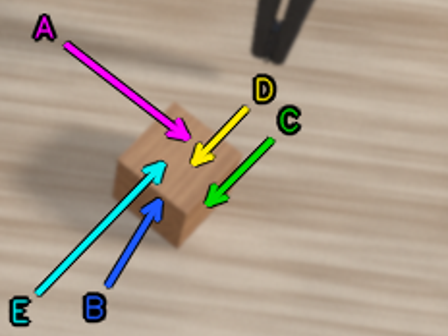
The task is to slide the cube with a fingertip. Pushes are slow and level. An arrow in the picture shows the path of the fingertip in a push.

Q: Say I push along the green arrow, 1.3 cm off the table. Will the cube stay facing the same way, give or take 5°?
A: No
